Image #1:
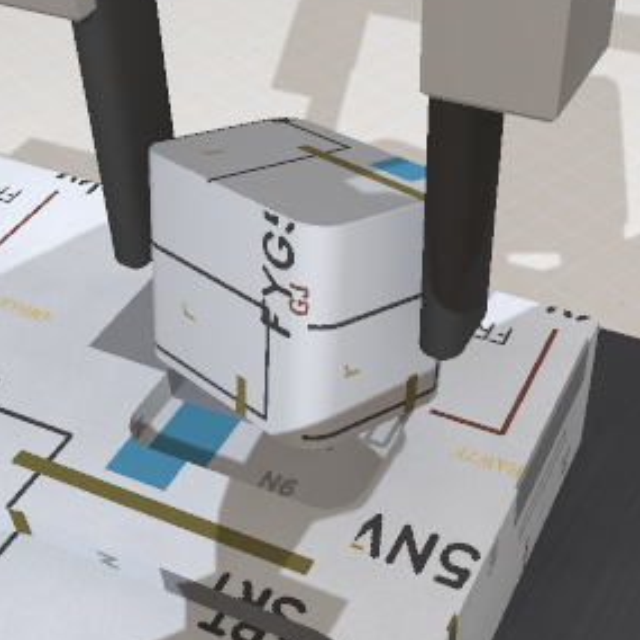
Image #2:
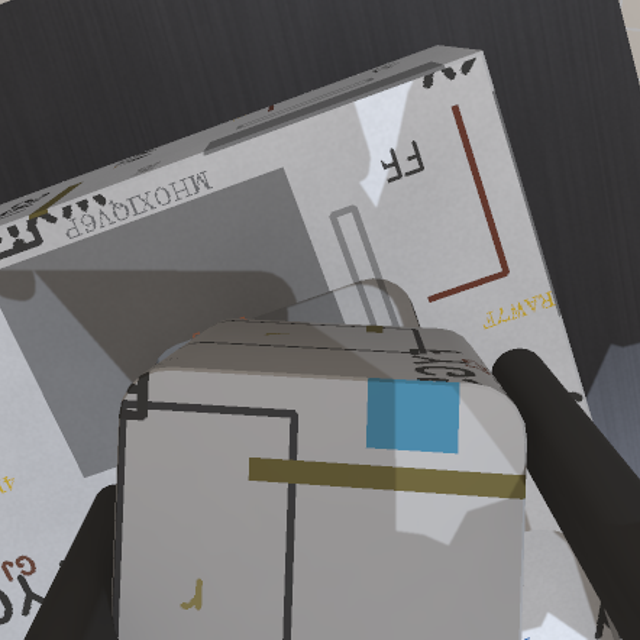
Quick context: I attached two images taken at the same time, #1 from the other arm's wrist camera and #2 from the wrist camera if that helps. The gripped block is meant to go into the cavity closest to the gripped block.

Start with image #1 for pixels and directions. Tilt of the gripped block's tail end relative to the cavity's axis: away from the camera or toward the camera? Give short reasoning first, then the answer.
Leading end at (294, 371)
30 mm back along its center line: (301, 197)
If it were straight, that would be at (278, 222)
The difference has a component of 29.2 px away from the camera
At about 4.03 px/mm, that's 29.2 / 4.03 = 7.2 mm
Its tail end leans asin(7.2 / 30) = 14° that way, so its leading end points toward the camera
Answer: away
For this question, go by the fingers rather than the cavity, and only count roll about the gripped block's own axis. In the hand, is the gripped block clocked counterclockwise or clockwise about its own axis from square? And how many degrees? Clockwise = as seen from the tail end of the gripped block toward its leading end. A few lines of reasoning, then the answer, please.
Across its leading end, its midline runs from (218, 400) to (362, 344)
Square in the fingers, that would run from (246, 413) to (335, 333)
So it's rolled about 21° clockwise
Answer: clockwise, 21°
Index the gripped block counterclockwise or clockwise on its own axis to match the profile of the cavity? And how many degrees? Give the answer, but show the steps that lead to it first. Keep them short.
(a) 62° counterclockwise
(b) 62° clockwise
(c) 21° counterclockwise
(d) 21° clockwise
Across its leading end, its midline runs from (218, 400) to (362, 344)
Matched to the cavity, that would run from (246, 413) to (336, 333)
So it's rolled about 21° clockwise
Answer: c
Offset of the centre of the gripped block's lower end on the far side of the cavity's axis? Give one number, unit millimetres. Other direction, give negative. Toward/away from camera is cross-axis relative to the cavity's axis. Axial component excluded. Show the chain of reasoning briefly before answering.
Image #1: leading end at (294, 371), cavity at (275, 407)
Image #2: leading end at (333, 427), cavity at (304, 402)
Let g be the gap along the axis, d the offset away from image #1's camera, and s the offset to the right in image #1
s ≈ 3.8 mm
In image #1 it looks 5.5 mm out along the axis: 0.7 g + 0.72 d - 0.01 s = 5.5
In image #2 it looks 3.8 mm out along the axis: 0.49 g - 0.55 d - 0.68 s = 3.8
Solving: g = 10.4 mm, d = -2.4 mm
Answer: -2.4
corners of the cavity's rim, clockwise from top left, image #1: (215, 314), (431, 380), (347, 519), (114, 435)
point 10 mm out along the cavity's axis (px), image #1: (270, 365)
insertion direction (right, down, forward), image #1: [0.04, 0.70, 0.71]
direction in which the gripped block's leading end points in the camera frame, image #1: [-0.06, 0.86, 0.50]
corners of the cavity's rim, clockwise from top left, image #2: (139, 357), (399, 267), (461, 445), (216, 526)
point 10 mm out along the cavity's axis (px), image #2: (305, 436)
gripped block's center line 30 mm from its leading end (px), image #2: (317, 509)
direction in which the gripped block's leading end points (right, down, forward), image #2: [0.09, 0.02, 1.00]
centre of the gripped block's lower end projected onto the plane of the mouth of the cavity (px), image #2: (329, 393)
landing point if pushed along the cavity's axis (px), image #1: (298, 414)
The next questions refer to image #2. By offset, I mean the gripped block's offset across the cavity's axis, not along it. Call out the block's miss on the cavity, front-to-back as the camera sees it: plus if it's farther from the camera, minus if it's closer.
-1.3 mm
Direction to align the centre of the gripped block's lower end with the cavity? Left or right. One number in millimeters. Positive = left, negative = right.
4.3
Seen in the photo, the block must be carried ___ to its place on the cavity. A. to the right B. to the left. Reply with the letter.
B
